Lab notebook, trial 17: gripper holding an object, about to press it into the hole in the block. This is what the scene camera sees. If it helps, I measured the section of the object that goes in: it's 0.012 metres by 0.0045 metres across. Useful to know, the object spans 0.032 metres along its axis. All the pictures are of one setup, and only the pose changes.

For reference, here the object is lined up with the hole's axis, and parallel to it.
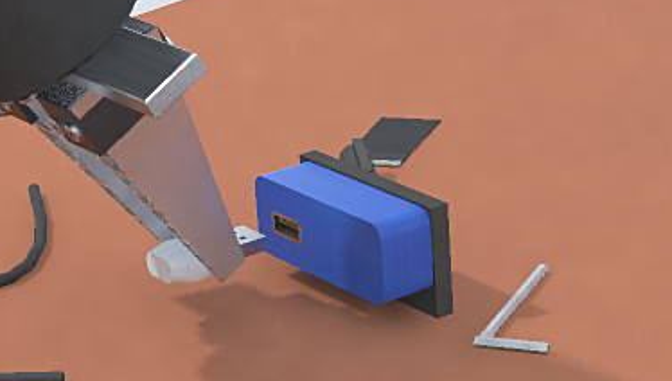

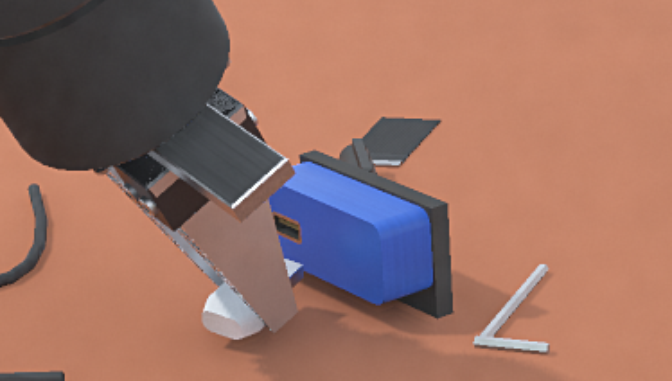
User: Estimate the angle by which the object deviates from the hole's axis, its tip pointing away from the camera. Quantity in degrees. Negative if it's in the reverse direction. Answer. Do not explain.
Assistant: 14
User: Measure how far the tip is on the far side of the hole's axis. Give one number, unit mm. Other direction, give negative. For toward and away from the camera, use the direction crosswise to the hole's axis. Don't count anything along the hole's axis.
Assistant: -9.6
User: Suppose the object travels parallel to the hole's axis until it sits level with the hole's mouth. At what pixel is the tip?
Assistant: [314, 255]
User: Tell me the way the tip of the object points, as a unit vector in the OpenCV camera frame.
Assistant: [0.54, -0.54, 0.65]

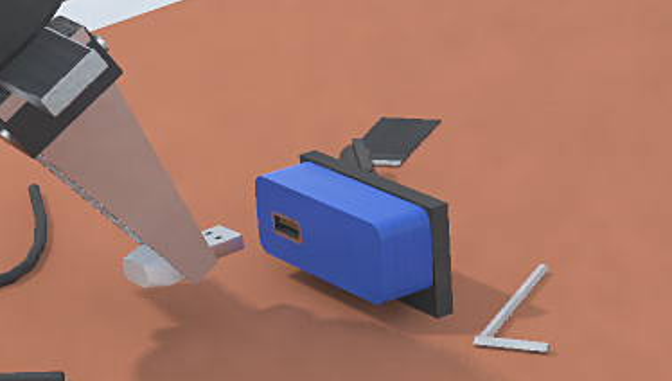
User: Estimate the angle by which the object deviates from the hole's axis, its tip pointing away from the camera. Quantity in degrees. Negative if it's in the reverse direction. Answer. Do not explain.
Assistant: -1
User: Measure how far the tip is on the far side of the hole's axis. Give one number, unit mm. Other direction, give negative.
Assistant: -3.5
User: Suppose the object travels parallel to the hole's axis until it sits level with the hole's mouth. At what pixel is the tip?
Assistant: [290, 218]
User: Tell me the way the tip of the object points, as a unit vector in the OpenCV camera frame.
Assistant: [0.81, -0.33, 0.48]

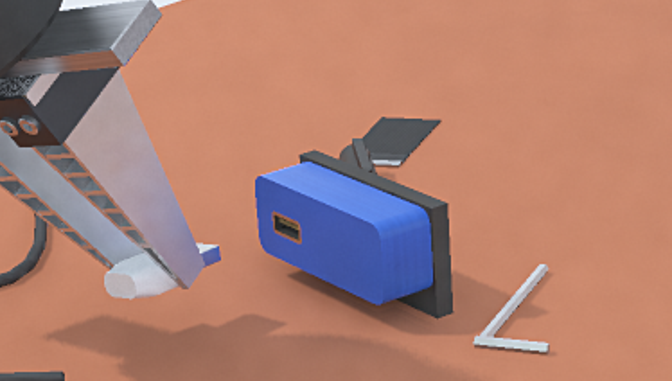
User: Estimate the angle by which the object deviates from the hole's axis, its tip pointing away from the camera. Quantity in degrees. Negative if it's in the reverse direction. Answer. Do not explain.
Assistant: 10
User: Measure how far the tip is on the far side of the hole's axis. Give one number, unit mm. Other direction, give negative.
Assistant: -2.9
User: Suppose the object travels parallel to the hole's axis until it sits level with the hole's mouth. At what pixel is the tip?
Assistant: [291, 224]
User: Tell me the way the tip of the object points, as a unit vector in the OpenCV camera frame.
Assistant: [0.70, -0.32, 0.64]

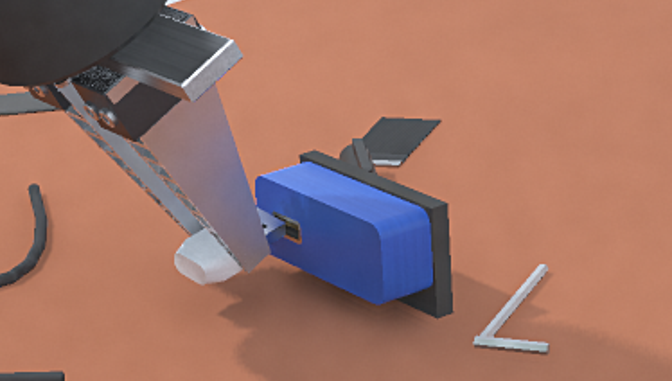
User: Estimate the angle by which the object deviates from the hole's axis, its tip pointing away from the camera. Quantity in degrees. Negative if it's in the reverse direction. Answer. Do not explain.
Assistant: 5
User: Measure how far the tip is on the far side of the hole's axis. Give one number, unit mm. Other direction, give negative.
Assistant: 4.8
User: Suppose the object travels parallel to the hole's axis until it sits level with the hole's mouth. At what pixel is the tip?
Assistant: [275, 219]
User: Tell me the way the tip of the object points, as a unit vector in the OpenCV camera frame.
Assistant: [0.71, -0.45, 0.54]

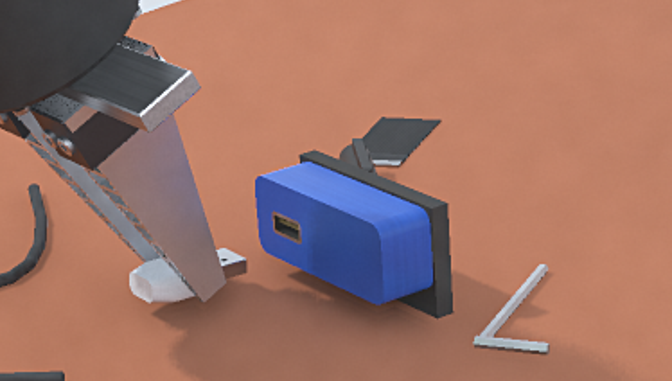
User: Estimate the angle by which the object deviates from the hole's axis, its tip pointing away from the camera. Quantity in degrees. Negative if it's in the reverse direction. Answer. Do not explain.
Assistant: 0
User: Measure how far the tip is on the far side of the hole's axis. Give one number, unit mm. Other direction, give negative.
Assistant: 14.3
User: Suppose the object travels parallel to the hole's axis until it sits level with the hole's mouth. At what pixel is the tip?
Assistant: [267, 250]
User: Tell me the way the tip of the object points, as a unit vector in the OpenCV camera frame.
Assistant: [0.82, -0.26, 0.50]

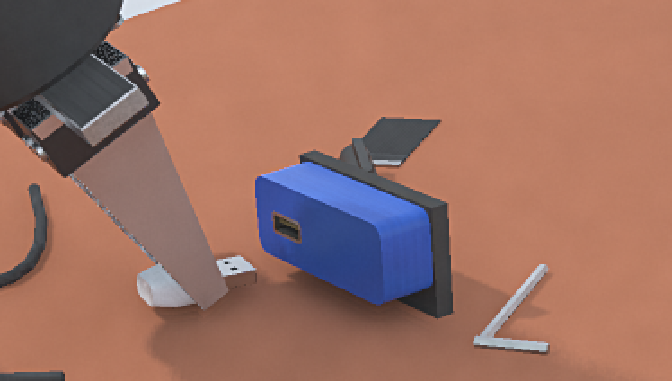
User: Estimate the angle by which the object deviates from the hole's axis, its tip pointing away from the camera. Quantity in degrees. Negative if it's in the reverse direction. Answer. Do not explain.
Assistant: -10
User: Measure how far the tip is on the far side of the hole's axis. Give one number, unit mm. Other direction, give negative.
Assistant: 11.6
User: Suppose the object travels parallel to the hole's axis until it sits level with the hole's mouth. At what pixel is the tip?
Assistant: [276, 260]
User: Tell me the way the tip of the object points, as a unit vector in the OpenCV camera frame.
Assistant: [0.92, -0.20, 0.35]

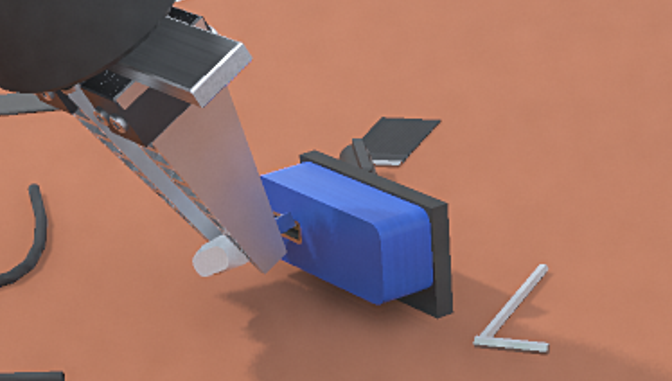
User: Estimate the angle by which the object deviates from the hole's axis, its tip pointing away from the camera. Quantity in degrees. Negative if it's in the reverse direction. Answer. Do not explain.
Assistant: 18
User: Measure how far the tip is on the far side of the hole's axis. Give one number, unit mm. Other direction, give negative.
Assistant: -0.7
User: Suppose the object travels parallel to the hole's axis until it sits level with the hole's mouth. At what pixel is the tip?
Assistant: [286, 221]
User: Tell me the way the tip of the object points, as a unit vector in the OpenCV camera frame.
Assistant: [0.58, -0.36, 0.73]
